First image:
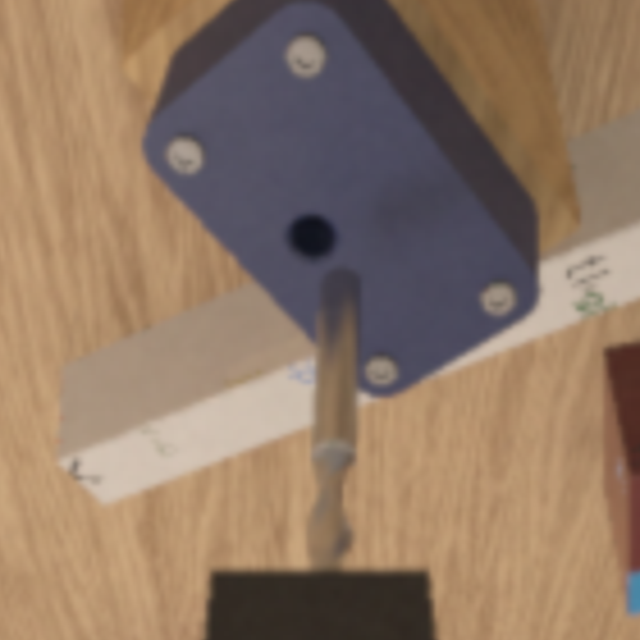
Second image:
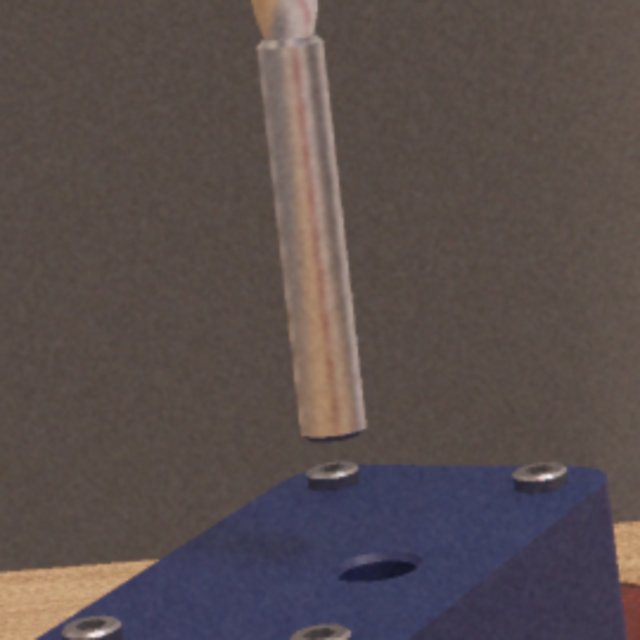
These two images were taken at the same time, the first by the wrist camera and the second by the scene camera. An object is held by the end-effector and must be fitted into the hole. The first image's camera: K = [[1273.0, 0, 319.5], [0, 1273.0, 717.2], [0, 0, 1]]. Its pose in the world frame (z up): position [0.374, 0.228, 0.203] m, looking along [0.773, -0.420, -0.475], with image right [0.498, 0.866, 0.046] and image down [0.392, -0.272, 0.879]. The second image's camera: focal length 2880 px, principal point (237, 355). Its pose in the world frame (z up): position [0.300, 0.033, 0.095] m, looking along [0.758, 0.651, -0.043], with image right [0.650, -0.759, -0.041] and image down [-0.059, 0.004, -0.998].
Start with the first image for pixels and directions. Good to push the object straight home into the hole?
Not yet. Tilt the object's rear end 3.4 deg left and 2.6 deg to the near side, pivoting on its leading end. Shift the object 4.6 mm left and 0.9 mm to the far side. Then push it straight in.
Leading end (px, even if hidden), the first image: (341, 282)
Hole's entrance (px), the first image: (312, 239)
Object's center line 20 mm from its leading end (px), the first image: (336, 389)
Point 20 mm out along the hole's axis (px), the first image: (297, 330)
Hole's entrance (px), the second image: (376, 566)
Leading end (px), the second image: (334, 436)
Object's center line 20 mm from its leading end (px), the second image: (306, 189)
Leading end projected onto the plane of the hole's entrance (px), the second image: (351, 554)
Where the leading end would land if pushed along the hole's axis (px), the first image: (347, 239)

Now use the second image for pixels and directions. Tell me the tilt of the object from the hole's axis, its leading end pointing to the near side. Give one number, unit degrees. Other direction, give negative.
3.9

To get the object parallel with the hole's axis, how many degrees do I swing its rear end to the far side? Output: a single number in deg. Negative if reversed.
-3.9
